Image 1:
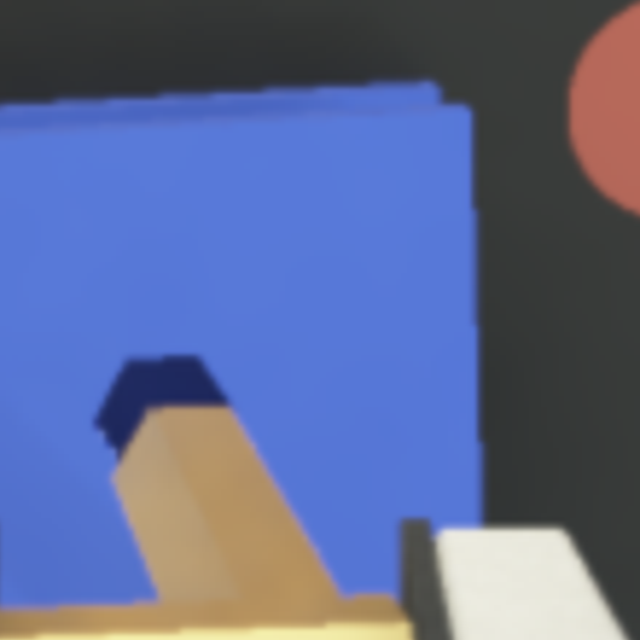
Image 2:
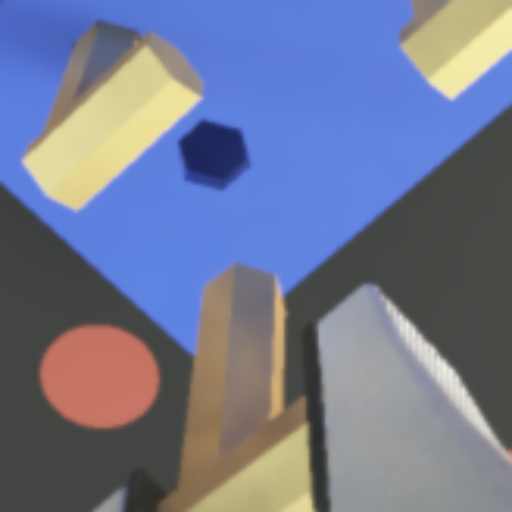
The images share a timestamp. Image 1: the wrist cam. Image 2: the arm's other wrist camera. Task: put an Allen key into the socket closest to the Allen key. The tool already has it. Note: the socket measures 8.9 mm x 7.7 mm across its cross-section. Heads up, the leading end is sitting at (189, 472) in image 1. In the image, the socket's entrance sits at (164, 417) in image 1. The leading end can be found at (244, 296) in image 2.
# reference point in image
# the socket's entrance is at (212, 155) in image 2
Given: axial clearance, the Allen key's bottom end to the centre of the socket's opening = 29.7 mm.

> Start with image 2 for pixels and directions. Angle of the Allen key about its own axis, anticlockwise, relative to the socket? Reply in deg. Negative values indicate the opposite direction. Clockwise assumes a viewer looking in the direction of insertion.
-2.2
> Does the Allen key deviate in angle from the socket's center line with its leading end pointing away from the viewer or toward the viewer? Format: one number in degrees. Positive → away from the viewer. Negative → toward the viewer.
-0.5
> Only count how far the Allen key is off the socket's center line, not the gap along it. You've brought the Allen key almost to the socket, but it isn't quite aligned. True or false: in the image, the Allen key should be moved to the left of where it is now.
True
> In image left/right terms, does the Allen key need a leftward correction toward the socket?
Yes
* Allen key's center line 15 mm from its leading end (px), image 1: (229, 553)
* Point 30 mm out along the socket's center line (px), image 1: (226, 555)
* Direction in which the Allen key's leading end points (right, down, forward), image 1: [-0.13, -0.16, 0.98]
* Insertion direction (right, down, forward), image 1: [-0.12, -0.16, 0.98]
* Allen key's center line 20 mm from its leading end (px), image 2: (235, 409)
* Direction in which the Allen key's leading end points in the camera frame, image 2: [0.03, -0.42, 0.91]
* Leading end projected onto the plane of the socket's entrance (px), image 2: (252, 172)
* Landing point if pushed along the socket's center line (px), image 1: (132, 347)
